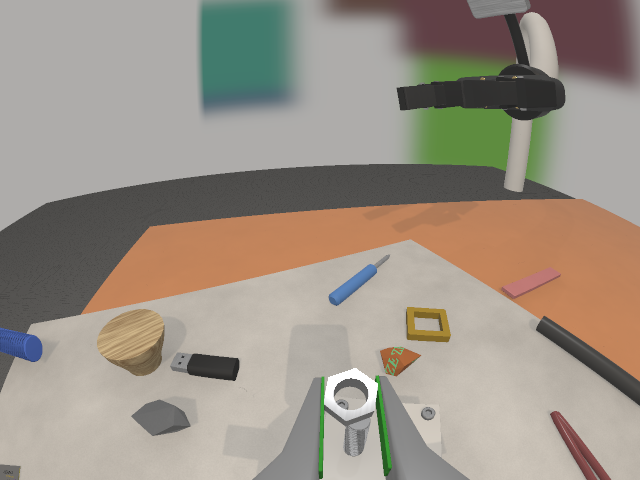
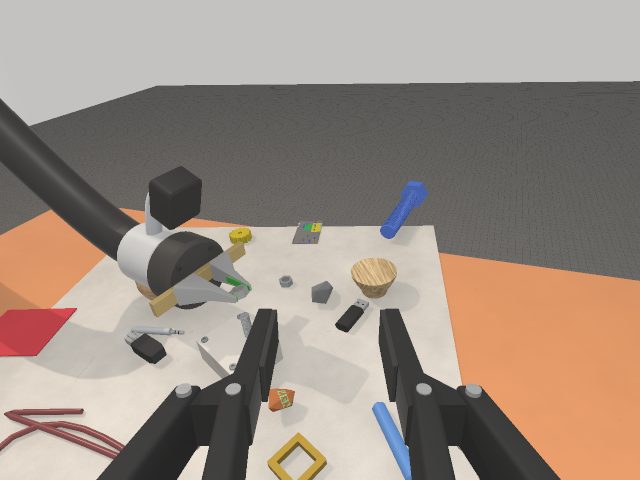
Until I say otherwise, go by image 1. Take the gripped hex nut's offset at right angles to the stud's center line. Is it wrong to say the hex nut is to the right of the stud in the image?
Yes
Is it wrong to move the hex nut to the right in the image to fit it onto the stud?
No
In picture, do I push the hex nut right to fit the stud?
Yes
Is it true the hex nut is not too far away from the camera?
Yes
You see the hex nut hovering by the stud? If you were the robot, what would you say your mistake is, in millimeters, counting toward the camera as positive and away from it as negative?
+3.6 mm
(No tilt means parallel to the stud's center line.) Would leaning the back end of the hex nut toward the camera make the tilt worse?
Yes
